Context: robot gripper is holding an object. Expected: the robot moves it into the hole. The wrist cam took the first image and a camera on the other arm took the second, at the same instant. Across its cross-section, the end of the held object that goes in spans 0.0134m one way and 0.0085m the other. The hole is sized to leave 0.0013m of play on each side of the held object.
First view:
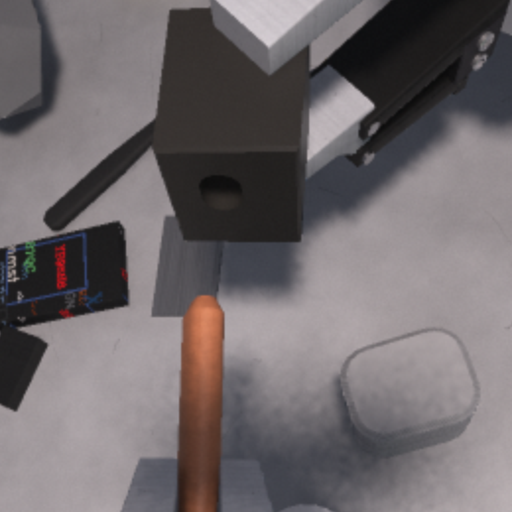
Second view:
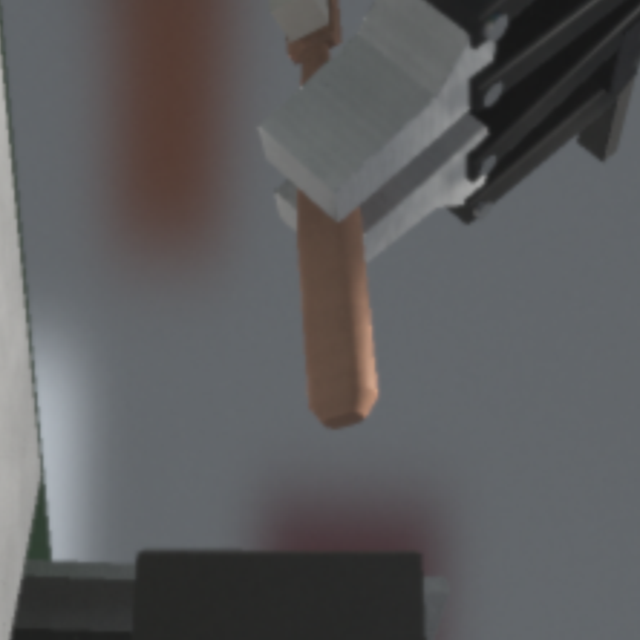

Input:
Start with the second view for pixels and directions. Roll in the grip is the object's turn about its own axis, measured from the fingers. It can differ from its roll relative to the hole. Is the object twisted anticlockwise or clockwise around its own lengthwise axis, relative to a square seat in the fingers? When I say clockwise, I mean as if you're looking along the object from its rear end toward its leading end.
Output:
clockwise
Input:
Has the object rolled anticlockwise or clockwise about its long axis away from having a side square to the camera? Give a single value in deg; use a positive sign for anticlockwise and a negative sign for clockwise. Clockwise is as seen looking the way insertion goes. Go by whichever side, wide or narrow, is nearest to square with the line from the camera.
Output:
-22
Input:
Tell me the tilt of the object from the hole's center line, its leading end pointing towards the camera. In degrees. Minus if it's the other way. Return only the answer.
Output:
-3
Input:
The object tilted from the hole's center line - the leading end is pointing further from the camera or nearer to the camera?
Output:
further
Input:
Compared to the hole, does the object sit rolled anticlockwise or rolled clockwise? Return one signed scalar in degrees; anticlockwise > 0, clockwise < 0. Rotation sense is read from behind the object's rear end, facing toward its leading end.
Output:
-28
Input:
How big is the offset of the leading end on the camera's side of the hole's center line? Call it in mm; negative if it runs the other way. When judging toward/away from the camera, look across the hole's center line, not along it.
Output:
-0.7
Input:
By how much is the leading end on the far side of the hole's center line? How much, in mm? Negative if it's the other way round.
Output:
0.7
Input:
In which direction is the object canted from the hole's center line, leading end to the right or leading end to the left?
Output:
right
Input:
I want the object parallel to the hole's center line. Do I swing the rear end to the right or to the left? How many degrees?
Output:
right, 3°
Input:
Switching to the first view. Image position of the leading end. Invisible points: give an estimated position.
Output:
(203, 301)
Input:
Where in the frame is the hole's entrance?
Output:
(221, 193)
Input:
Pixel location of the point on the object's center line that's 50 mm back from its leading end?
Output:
(197, 508)
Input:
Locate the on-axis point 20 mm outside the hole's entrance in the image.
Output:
(214, 262)
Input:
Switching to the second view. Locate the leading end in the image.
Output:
(344, 420)
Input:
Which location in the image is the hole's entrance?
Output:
(303, 593)
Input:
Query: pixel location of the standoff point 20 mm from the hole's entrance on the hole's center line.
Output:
(303, 490)
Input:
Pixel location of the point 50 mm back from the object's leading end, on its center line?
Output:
(326, 193)
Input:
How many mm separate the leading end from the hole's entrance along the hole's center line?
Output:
34.5 mm
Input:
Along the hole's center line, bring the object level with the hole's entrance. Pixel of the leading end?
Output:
(347, 594)
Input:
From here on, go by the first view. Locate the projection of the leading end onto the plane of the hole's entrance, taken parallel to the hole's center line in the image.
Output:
(216, 175)
